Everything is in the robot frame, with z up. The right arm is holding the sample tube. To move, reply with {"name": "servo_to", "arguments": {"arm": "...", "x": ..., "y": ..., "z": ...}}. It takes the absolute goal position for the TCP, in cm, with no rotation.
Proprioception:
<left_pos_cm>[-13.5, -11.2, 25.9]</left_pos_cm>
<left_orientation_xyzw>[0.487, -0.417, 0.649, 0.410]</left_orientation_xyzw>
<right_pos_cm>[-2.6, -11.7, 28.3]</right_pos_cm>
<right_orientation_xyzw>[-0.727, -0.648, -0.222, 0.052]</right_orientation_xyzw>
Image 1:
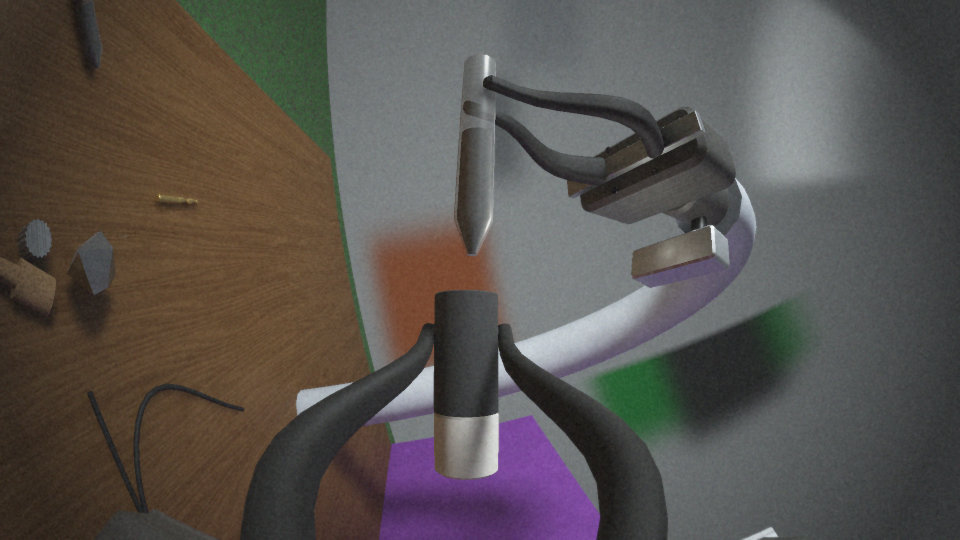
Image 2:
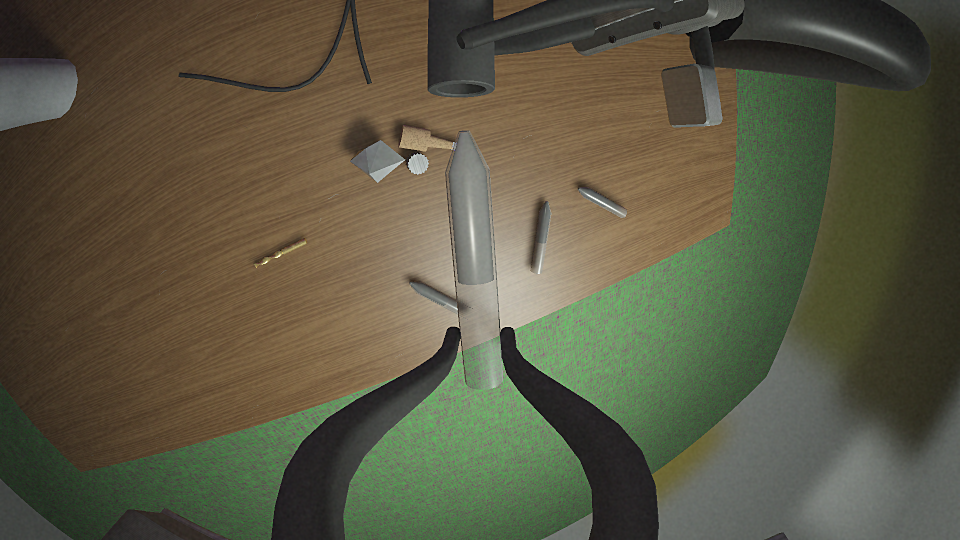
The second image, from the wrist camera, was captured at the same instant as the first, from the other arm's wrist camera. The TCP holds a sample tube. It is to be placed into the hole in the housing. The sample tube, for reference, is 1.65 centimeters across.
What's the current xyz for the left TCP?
[-13.5, -11.2, 25.9]

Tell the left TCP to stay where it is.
{"name": "servo_to", "arguments": {"arm": "left", "x": -13.5, "y": -11.2, "z": 25.9}}
